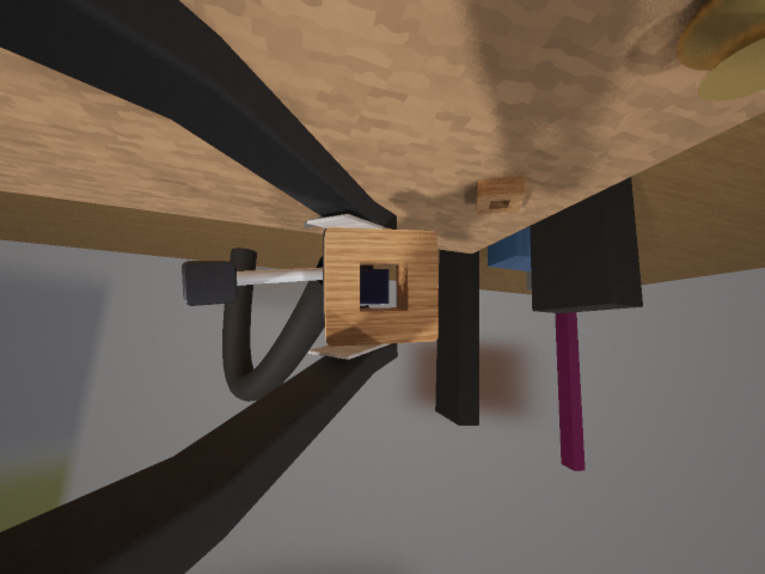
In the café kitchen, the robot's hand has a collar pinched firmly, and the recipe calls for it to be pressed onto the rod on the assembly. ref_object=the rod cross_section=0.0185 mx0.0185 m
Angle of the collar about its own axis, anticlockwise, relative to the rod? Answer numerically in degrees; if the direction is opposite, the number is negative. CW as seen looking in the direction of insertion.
0
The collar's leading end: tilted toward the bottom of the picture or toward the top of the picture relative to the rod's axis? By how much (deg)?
0°
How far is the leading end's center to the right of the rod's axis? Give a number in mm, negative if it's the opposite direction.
0.0
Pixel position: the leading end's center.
(375, 286)
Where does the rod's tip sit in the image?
(372, 286)
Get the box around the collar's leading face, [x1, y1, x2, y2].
[324, 235, 422, 338]
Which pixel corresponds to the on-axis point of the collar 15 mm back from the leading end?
(381, 286)
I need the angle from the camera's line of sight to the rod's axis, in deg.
11°
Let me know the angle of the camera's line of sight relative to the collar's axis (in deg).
11°
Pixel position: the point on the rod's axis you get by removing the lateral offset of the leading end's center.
(375, 286)
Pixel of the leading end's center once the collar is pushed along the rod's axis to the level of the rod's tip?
(372, 286)
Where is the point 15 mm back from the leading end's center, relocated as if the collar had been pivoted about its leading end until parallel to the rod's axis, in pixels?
(381, 286)
